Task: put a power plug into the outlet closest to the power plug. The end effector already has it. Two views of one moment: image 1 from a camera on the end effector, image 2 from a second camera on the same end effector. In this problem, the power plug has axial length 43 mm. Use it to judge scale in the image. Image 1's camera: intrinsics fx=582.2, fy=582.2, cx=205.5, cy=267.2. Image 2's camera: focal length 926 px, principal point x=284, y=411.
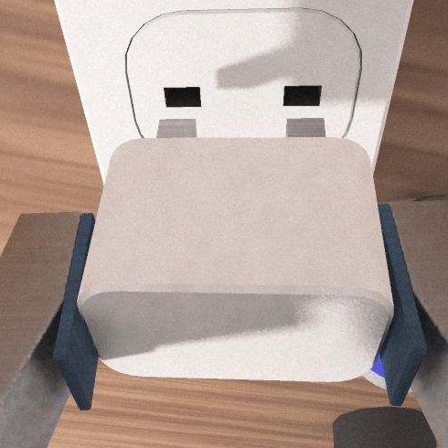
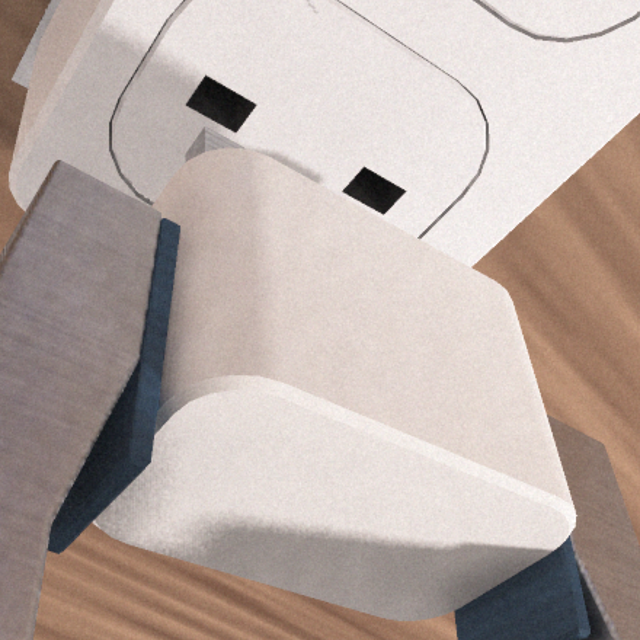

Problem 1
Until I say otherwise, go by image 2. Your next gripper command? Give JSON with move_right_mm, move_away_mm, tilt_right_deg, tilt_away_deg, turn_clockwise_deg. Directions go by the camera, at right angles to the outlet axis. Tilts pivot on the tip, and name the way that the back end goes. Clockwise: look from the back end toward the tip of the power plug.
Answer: {"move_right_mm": 0.1, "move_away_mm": -0.1, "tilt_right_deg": 0, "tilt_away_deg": 0, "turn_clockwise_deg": 0}
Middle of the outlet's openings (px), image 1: x=241, y=96
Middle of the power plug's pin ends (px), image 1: x=241, y=125
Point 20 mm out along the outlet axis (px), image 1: x=239, y=171
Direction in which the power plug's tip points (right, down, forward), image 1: [0.06, -0.80, 0.60]
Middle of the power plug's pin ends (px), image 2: x=305, y=196
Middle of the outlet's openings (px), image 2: x=301, y=150
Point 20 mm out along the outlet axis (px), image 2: x=312, y=265
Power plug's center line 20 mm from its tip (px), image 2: x=318, y=324
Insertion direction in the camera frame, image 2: [-0.05, -0.78, 0.63]
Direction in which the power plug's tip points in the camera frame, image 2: [-0.05, -0.77, 0.63]
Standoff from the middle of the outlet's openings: 8.5 mm
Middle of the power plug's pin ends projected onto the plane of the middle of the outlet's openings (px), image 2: x=300, y=150
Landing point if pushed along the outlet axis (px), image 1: x=242, y=96
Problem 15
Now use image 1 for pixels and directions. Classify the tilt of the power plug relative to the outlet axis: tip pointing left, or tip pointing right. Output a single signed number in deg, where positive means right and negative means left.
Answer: 0
